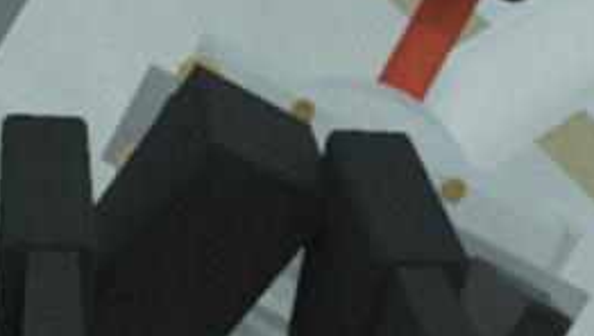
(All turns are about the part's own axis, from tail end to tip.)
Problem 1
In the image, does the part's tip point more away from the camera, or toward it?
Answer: away
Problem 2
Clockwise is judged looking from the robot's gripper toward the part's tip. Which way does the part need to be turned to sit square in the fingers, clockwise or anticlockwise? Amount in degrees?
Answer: anticlockwise, 27°
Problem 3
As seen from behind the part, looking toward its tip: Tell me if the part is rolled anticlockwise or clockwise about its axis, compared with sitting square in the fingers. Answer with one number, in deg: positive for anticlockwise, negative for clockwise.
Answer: -27
